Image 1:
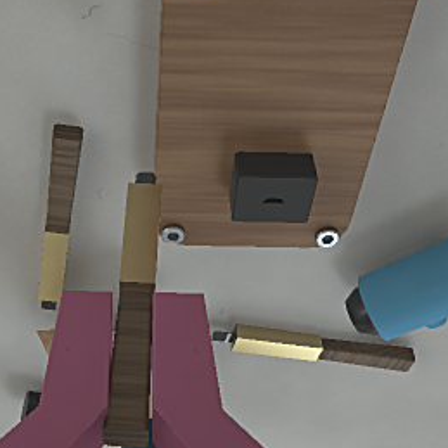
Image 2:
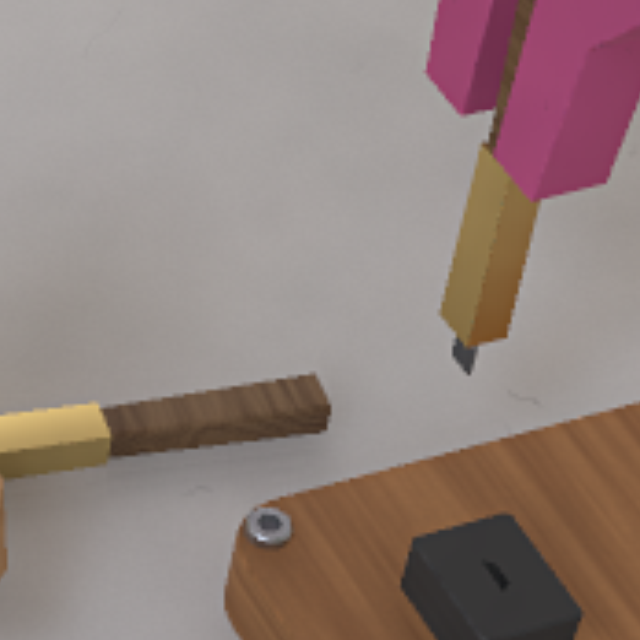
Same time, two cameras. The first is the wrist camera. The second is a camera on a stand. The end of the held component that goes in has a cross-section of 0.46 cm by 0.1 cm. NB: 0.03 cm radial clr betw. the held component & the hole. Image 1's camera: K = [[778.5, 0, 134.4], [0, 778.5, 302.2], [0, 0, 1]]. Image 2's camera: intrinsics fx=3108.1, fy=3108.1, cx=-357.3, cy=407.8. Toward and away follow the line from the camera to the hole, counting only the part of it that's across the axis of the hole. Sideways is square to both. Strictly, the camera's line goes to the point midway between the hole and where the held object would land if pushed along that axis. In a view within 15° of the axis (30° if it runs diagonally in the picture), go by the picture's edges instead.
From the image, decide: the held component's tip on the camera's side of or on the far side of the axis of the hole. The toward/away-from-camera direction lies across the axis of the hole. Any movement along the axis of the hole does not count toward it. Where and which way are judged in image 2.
far side
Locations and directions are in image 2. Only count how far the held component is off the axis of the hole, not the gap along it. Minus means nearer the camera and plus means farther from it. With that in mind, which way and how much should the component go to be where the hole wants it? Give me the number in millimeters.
-31.0 mm
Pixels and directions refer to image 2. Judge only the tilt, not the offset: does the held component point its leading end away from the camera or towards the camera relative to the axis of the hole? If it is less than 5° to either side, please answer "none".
none
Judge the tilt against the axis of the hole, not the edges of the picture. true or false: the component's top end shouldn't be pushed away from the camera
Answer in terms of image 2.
true
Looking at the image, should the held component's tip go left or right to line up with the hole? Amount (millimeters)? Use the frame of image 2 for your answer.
11.8 mm right
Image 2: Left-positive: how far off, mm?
11.8 mm
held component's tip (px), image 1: (146, 173)
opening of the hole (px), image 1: (273, 200)
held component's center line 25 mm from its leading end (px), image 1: (140, 251)
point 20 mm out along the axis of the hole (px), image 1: (283, 260)
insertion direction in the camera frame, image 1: [0.01, -0.75, 0.66]
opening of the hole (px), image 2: (497, 574)
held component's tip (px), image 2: (463, 365)
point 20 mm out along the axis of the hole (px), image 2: (530, 468)
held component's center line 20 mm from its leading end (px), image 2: (491, 251)
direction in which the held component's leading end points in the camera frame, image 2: [0.00, 0.73, 0.68]
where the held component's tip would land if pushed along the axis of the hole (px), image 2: (455, 391)
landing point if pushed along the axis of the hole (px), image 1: (146, 159)
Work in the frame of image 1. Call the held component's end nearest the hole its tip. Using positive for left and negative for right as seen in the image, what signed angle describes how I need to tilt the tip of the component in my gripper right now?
3°
